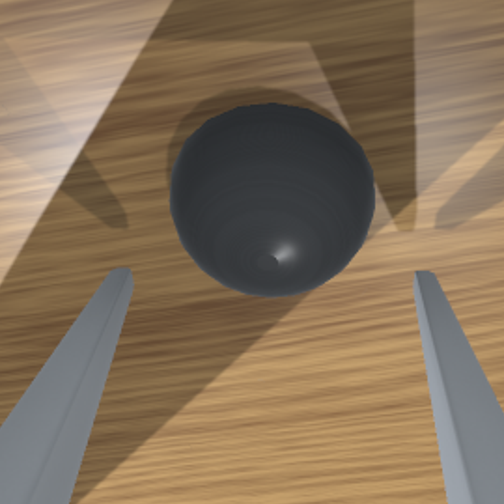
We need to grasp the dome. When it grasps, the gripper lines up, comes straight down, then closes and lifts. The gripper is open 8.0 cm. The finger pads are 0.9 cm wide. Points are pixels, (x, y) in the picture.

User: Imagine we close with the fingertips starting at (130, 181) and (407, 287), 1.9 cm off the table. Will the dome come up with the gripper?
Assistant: No
